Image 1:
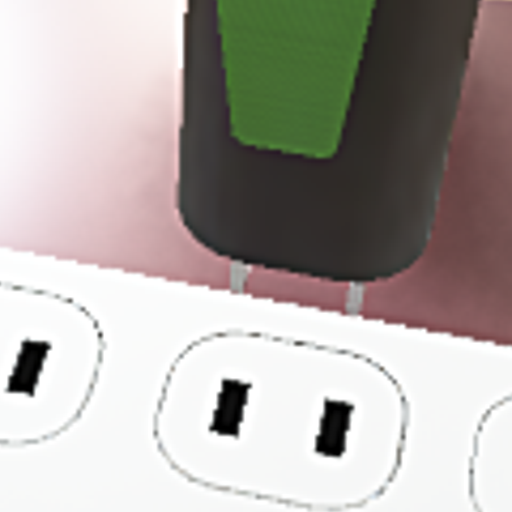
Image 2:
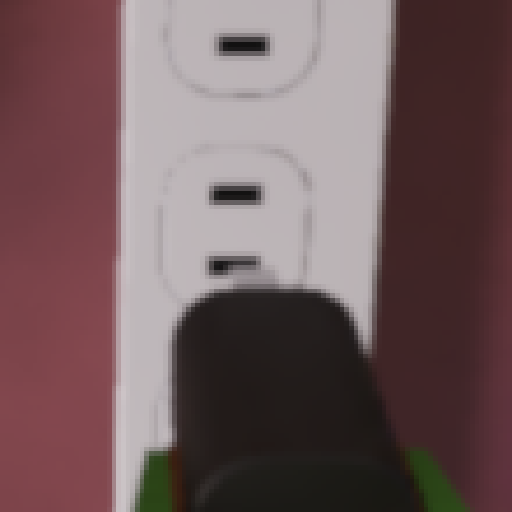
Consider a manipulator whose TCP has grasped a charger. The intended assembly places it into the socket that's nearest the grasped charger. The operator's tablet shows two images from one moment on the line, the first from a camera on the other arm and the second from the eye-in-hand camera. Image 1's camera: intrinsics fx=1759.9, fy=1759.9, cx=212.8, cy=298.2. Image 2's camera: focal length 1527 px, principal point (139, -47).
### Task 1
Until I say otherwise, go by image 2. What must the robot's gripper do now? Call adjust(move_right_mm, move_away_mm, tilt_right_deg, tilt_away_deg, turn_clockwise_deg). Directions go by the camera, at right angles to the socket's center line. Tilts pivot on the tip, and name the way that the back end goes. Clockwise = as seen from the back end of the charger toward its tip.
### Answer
adjust(0.0, 0.0, 0, 0, 0)

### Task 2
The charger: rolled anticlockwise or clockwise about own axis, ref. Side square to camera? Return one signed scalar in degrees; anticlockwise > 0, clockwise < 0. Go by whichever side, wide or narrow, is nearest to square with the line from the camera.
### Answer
-13
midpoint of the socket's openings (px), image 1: (282, 417)
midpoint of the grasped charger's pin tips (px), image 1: (298, 284)
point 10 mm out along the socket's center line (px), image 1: (288, 368)
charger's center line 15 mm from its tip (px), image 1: (310, 191)
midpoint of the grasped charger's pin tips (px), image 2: (250, 310)
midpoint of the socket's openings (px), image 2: (235, 231)
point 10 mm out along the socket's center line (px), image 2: (241, 260)
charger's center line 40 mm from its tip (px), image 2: (285, 478)
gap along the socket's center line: 25 mm
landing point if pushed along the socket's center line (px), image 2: (235, 231)
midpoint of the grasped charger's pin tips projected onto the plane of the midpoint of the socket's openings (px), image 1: (281, 417)

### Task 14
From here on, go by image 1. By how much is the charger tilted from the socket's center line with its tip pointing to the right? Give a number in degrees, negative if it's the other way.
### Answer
0
